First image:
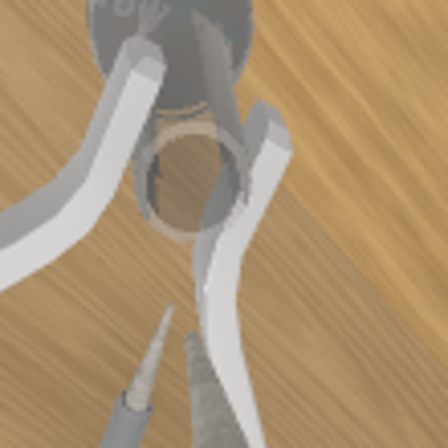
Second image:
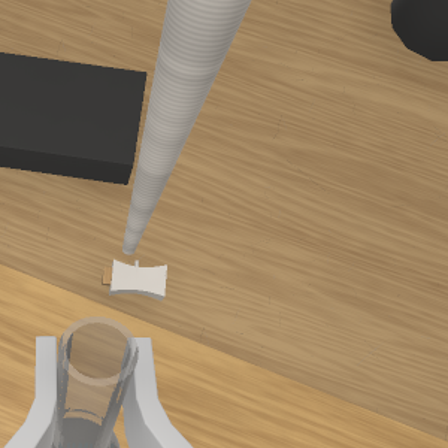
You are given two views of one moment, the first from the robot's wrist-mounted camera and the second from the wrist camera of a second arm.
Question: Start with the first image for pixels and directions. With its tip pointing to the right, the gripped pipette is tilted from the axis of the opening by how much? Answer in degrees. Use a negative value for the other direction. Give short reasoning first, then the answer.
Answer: Tip at [192, 338]
20 mm back along its center line: [213, 418]
If it were straight, that would be at [201, 418]
The difference has a component of 11.3 px to the right
At about 8.38 px/mm, that's 11.3 / 8.38 = 1.3 mm
Its tail end leans asin(1.3 / 20) = 4° that way, so its tip points to the left
Answer: -4
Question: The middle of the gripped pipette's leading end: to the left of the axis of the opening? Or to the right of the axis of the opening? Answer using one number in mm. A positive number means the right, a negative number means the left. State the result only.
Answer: -2.6
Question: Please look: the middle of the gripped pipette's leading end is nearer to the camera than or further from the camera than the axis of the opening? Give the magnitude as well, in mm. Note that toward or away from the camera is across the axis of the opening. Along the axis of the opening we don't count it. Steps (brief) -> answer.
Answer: The first image: tip at [192, 338], opening at [192, 184]
The second image: tip at [128, 249], opening at [98, 350]
Let g be the gap along the axis, d the offset away from the first image's camera, and s the offset to the right in the first image
s ≈ -2.6 mm
In the first image it looks 17.5 mm out along the axis: 0.37 g + 0.93 d + 0.01 s = 17.5
In the second image it looks 15.0 mm out along the axis: 0.51 g - 0.59 d + 0.63 s = 15.0
Solving: g = 37.3 mm, d = 4.0 mm
Answer: further, 4.0 mm
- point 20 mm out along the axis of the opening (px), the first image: [201, 245]
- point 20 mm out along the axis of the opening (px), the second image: [110, 292]
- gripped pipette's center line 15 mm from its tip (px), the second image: [155, 163]
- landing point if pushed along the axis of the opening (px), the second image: [99, 370]
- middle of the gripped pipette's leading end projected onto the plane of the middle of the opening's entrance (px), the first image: [178, 215]
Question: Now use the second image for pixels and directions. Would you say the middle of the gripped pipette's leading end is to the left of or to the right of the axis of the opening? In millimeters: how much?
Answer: right, 1.2 mm
